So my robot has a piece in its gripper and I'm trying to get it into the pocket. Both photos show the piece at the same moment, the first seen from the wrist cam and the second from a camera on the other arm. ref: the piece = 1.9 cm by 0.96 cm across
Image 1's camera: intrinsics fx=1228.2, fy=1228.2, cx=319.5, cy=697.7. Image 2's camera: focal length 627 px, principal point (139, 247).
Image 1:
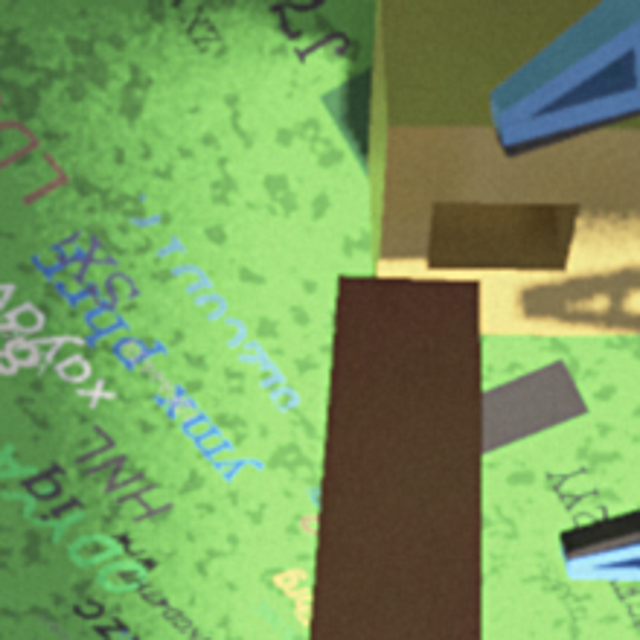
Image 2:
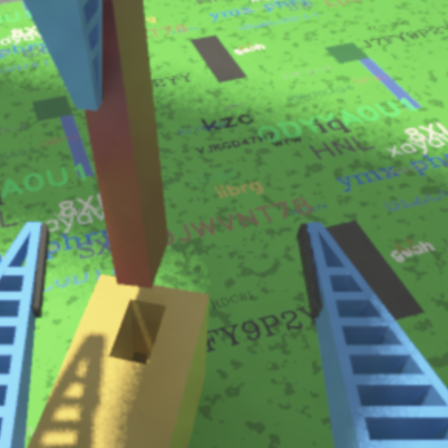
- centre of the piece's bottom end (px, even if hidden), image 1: (407, 300)
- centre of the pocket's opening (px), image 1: (501, 238)
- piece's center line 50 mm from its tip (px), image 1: (395, 607)
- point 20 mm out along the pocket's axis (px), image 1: (514, 331)
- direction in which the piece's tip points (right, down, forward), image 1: [0.06, -0.86, 0.50]
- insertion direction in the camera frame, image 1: [0.00, -0.82, 0.57]
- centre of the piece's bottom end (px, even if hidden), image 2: (143, 264)
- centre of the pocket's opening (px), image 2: (138, 330)
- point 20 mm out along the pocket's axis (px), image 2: (134, 282)
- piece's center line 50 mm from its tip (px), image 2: (120, 99)
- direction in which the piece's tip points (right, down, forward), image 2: [0.11, 0.75, 0.66]
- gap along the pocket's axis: 11.8 mm
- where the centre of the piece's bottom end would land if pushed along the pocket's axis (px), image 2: (145, 292)
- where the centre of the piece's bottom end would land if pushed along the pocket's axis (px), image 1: (403, 247)
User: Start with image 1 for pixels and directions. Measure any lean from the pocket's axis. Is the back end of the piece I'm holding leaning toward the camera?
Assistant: No.
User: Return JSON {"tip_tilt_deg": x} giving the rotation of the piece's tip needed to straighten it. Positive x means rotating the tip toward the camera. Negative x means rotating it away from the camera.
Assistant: {"tip_tilt_deg": -4.1}
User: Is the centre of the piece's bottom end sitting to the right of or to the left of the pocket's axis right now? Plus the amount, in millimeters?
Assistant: left, 13.5 mm
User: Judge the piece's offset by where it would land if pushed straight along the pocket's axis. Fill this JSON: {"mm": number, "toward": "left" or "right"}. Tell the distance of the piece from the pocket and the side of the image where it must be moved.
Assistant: {"mm": 13.5, "toward": "right"}
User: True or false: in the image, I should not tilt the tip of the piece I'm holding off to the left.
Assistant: False
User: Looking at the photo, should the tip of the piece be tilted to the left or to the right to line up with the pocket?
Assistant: To the left.
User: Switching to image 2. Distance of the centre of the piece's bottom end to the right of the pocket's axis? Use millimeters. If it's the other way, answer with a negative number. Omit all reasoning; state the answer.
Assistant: 2.7
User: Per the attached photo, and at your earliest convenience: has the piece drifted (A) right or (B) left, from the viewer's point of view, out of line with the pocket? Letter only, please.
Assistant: A
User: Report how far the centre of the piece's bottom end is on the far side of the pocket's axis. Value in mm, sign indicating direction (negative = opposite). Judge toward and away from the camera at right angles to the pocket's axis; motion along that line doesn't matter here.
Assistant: 13.3
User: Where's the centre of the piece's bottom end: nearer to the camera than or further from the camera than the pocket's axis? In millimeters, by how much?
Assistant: further, 13.3 mm
